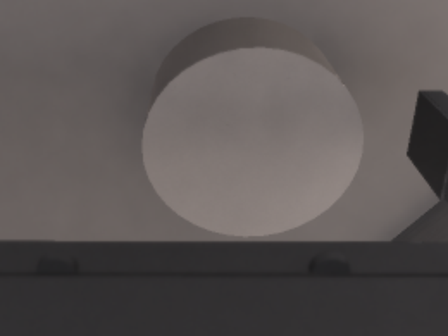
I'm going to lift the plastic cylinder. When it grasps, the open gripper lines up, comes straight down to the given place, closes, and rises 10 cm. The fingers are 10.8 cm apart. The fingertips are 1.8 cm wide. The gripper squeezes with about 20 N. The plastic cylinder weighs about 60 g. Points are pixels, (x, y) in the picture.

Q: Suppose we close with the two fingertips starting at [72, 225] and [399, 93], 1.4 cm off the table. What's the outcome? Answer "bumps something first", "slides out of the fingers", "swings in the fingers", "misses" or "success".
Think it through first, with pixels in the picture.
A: Way in: clear.
The fingers overlap it by 0.9 cm from their tips.
Width at the pads: 6.0 cm
Once gripped, the pads press on it head-on.
Weight: about 60 g
Center of mass: [247, 125], 0.8 cm horizontally from the middle of where it's gripped
The pads can hold that.
Answer: success
